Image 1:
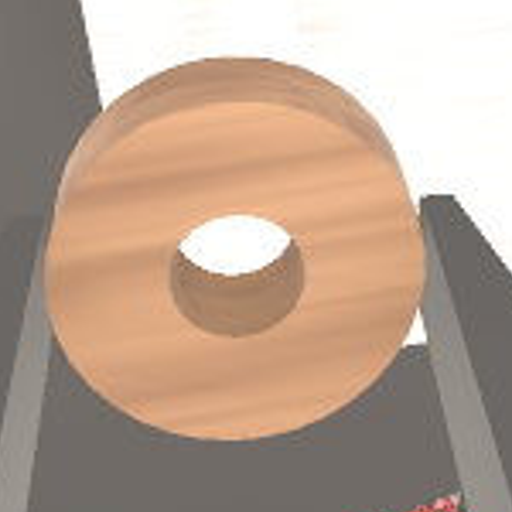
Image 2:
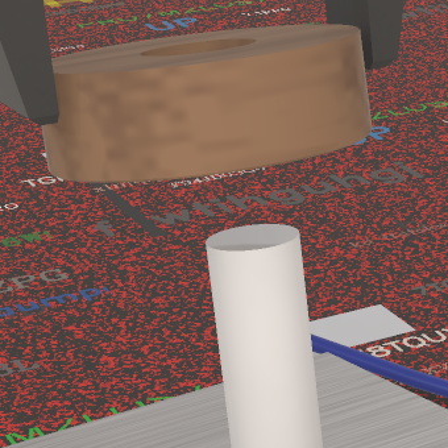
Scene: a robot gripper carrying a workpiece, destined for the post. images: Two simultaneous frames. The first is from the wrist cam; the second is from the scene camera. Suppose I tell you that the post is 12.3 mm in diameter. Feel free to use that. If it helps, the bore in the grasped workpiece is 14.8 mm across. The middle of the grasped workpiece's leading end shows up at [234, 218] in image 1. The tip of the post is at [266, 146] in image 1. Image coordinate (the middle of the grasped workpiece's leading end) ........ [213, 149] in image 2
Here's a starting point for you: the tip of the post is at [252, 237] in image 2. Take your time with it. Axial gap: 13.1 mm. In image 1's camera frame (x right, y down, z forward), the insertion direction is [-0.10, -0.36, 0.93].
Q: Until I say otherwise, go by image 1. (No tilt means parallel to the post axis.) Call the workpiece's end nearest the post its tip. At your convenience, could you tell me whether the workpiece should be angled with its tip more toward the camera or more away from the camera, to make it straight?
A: Toward

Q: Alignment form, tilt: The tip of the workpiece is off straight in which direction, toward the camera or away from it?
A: The tip is off straight by 5° away from the camera.

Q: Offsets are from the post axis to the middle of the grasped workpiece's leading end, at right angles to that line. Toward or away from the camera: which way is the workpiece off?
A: Away from the camera

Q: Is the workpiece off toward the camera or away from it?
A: away

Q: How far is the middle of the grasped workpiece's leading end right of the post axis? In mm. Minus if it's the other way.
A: -4.6

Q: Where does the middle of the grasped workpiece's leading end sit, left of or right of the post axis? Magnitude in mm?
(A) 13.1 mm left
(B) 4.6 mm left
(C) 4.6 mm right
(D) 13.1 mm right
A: B

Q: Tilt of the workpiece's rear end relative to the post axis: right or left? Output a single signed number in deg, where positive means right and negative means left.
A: 1
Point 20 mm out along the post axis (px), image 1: [275, 236]
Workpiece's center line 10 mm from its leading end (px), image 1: [236, 261]
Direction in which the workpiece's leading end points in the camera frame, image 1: [-0.10, -0.28, 0.95]
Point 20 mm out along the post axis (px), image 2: [235, 89]
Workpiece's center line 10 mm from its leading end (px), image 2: [202, 72]
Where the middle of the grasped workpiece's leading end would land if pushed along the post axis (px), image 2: [225, 246]
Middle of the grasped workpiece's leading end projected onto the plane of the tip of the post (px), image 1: [231, 161]

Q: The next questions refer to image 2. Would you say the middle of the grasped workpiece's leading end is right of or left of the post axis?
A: Left
